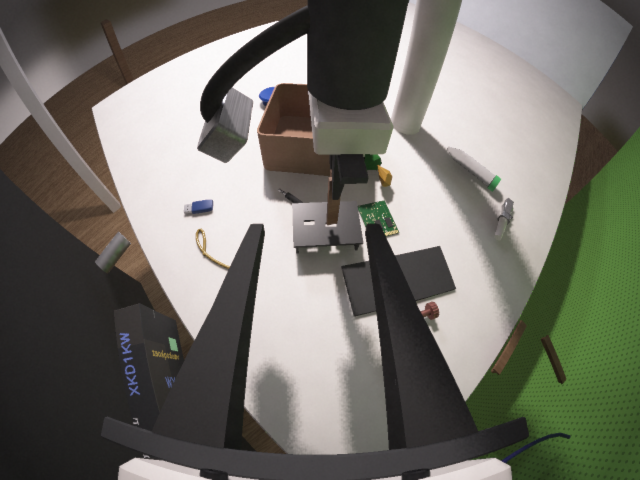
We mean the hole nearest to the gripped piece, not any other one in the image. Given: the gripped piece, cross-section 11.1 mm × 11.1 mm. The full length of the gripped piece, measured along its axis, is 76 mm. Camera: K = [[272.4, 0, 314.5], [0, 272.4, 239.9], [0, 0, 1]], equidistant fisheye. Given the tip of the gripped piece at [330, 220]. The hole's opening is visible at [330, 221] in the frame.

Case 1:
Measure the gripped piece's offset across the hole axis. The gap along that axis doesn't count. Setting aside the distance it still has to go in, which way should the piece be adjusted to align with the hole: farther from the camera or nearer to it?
Farther
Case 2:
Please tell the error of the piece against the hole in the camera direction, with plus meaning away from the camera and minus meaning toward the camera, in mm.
-5.4 mm
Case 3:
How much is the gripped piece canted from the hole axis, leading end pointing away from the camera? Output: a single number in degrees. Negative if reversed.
2
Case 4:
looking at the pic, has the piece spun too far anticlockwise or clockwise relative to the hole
anticlockwise
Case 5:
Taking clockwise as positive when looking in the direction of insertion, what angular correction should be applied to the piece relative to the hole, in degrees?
11°
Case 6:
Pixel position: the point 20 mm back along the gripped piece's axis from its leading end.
[331, 210]
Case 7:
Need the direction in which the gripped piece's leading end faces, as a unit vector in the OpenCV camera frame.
[0.01, 0.42, 0.91]
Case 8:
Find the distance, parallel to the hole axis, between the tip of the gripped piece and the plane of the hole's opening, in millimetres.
11.9 mm
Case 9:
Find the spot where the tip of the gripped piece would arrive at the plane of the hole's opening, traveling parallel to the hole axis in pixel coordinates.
[330, 225]
